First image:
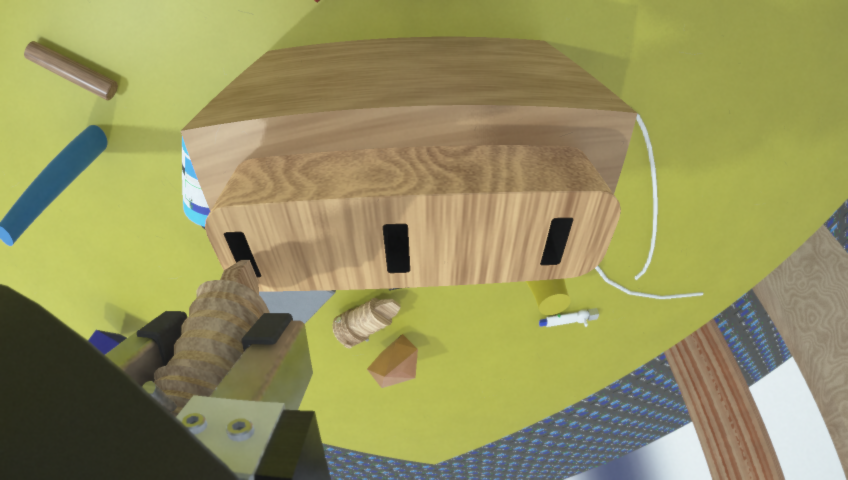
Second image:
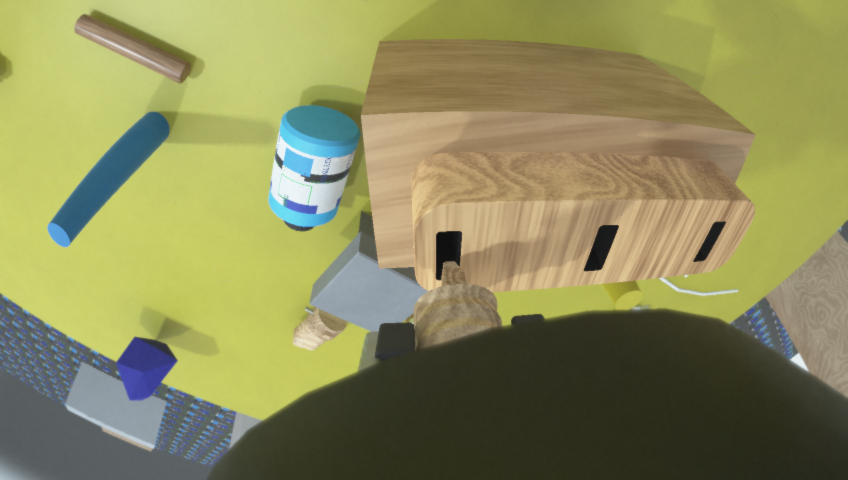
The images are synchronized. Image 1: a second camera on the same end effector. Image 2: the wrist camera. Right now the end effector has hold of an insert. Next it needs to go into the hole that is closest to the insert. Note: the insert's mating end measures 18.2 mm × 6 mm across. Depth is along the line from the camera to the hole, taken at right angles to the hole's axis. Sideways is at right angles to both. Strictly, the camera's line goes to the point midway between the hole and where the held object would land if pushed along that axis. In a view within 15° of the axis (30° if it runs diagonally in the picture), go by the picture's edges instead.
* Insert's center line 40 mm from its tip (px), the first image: (213, 384)
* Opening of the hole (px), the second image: (448, 257)
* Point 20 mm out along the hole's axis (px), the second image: (455, 314)
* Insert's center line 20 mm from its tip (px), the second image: (456, 329)
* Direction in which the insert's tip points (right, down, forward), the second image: [-0.05, -0.65, 0.76]
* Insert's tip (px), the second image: (449, 273)
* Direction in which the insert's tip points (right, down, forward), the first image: [-0.05, -0.65, 0.76]
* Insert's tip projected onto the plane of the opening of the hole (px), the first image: (250, 269)
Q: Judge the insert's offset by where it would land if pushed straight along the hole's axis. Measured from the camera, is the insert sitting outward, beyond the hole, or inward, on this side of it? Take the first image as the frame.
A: Outward
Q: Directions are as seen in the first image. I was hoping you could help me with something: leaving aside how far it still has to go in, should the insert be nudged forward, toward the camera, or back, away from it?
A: forward
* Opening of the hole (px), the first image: (242, 255)
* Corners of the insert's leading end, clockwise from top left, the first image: (240, 260), (249, 259), (258, 282), (249, 282)
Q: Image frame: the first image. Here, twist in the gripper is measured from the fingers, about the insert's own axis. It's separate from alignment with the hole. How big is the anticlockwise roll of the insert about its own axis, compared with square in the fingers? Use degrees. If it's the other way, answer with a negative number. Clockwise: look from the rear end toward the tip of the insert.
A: 0
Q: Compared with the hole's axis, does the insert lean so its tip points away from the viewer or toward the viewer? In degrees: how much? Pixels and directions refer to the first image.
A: Away, 1°
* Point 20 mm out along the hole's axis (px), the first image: (223, 307)
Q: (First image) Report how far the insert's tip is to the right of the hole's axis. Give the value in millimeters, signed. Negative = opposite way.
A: +4
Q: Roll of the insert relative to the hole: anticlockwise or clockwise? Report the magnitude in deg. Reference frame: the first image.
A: 0°
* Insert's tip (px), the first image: (249, 271)
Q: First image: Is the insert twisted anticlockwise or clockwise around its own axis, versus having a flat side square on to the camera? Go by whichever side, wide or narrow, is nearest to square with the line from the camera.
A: Anticlockwise
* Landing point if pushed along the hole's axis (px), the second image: (448, 272)
